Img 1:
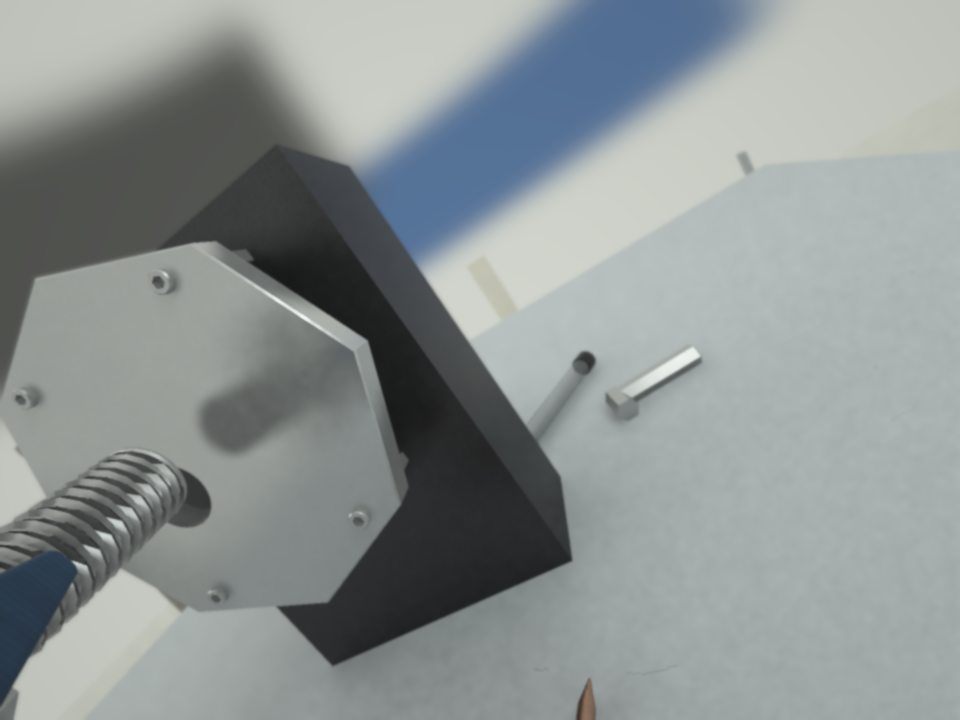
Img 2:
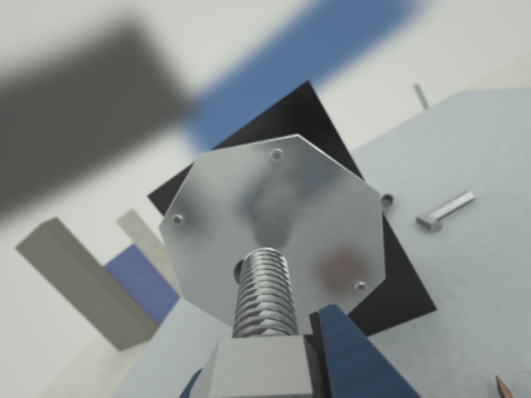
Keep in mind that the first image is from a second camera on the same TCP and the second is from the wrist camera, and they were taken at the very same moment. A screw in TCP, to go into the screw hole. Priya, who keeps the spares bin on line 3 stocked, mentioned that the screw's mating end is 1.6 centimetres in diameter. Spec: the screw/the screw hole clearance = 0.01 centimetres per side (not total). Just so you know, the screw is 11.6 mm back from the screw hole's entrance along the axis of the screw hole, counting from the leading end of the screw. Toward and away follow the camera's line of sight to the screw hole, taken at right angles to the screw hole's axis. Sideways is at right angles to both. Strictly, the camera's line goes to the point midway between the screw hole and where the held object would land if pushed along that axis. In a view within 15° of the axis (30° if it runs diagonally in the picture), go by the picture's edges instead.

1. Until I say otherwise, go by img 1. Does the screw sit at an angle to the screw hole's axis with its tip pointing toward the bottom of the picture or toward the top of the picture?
Up
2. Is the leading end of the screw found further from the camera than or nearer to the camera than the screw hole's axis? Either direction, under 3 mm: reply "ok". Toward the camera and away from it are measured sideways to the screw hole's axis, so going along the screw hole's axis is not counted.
Nearer
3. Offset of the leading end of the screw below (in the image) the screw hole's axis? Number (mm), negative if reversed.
-6.2
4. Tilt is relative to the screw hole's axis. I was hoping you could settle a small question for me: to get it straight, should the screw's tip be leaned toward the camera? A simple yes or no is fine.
Yes
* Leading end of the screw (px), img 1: (146, 481)
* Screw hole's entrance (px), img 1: (176, 497)
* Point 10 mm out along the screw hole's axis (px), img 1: (140, 527)
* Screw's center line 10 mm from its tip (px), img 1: (104, 516)
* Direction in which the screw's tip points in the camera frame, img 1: [0.00, -0.34, 0.94]
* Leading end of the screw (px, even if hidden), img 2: (265, 266)
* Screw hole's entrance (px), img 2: (253, 275)
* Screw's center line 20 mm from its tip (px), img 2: (265, 310)
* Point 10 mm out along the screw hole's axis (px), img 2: (249, 291)
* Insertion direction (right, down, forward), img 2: [0.10, -0.32, 0.94]
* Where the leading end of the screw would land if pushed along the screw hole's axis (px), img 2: (268, 249)
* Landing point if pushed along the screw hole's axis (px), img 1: (190, 451)
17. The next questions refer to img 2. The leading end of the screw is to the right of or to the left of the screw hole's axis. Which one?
Right
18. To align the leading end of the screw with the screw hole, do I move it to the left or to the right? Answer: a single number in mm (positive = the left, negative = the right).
3.6
